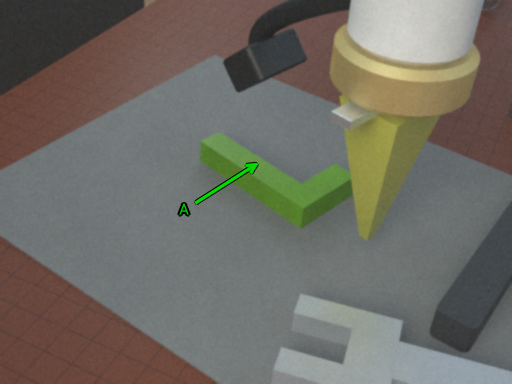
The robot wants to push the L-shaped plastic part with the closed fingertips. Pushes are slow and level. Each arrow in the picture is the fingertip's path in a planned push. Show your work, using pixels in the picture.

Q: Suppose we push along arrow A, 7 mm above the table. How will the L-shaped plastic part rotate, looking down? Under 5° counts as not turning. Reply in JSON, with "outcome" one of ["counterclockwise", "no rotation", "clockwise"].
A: Center of mass: (275, 180)
Path: (196, 202) to (255, 164)
Looking along the push, its line passes 23 mm left of the center of mass.
Pushing on the left turns it clockwise.
Answer: {"outcome": "clockwise"}
